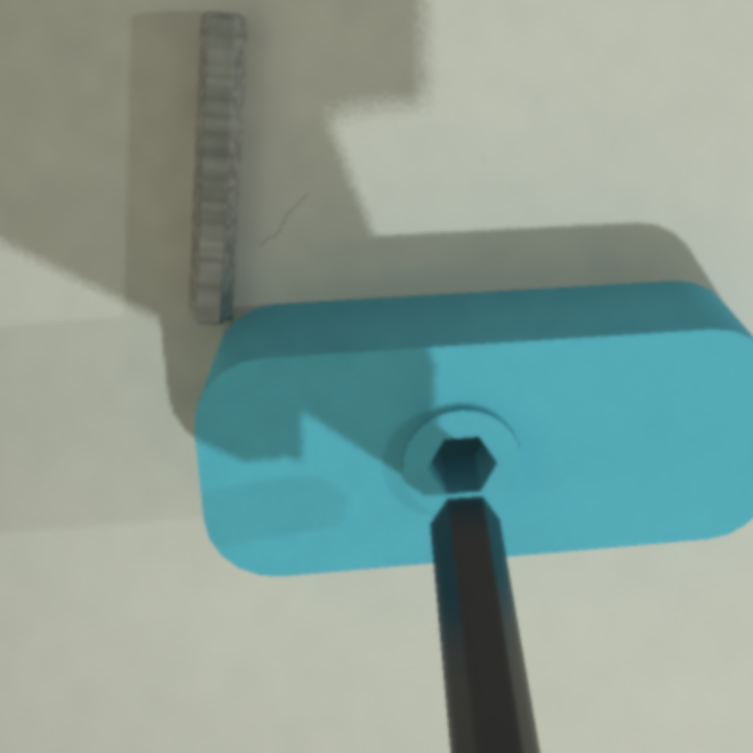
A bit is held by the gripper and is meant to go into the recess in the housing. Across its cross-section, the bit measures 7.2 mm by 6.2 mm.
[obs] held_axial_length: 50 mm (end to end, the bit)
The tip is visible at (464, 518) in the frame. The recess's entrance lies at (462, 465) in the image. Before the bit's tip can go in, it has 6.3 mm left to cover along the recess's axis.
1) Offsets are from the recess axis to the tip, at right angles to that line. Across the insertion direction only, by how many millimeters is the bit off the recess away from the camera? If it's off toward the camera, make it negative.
+2.8 mm

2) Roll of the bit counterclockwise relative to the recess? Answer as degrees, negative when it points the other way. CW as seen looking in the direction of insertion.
-1

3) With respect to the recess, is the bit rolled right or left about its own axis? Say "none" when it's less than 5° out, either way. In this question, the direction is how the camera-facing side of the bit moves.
none

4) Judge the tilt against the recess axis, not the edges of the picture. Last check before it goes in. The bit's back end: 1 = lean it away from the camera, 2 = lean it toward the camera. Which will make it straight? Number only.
2

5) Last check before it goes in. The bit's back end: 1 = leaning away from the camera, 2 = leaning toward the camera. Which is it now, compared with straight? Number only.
1
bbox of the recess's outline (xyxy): [429, 436, 495, 493]
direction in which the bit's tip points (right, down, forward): [-0.15, -0.44, 0.89]
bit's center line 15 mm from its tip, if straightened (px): (476, 602)
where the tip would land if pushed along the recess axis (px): (460, 489)
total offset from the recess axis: 2.8 mm
